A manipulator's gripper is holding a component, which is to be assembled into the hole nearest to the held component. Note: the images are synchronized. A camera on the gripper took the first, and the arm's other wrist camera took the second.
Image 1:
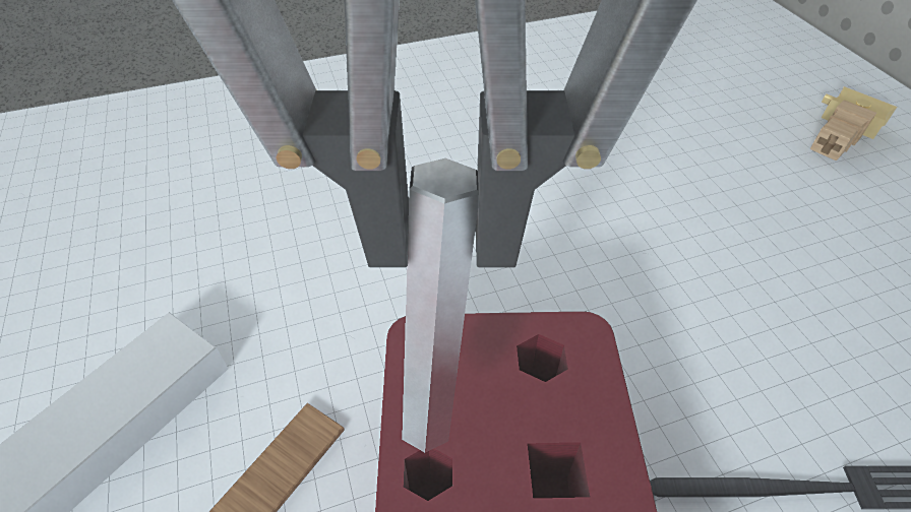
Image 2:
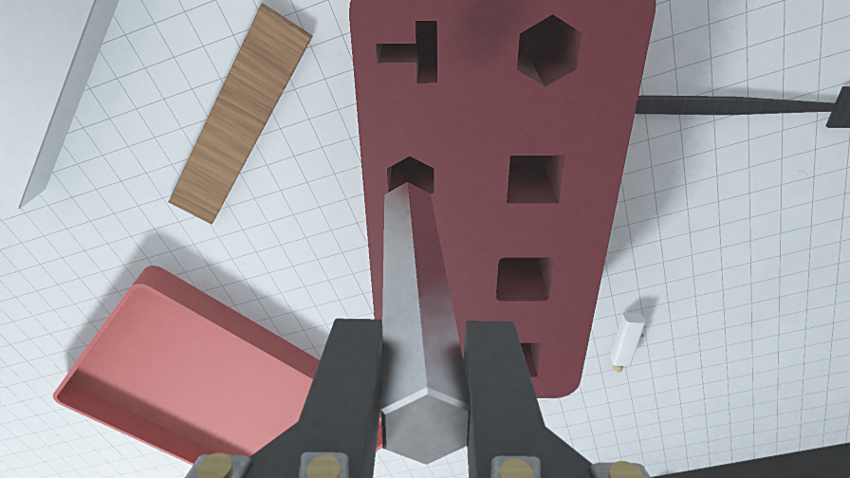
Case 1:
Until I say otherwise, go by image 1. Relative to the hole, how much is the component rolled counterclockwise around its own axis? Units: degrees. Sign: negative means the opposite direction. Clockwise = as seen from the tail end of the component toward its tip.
-1.3

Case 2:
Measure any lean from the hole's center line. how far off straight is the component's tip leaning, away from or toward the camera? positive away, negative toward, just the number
-6.5°

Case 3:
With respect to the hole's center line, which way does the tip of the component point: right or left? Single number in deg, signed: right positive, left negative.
-5.2

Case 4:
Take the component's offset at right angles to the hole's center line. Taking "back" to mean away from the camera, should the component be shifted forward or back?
forward

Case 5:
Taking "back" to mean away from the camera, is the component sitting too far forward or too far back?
too far back

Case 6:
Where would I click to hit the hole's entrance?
[428, 472]

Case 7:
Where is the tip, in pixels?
[425, 429]

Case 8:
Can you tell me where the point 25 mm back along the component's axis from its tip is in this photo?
[429, 384]

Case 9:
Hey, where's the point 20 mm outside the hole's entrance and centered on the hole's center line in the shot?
[426, 449]

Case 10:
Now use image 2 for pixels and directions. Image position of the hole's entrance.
[410, 180]

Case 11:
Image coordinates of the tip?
[407, 205]

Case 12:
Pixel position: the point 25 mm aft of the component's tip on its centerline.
[410, 237]

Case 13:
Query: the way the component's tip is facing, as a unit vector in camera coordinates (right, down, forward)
[-0.06, -0.43, 0.90]

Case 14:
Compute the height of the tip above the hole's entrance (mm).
26.8

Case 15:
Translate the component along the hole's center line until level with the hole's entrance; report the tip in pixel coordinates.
[410, 171]

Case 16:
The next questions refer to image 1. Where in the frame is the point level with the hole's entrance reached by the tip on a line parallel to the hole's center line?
[428, 461]
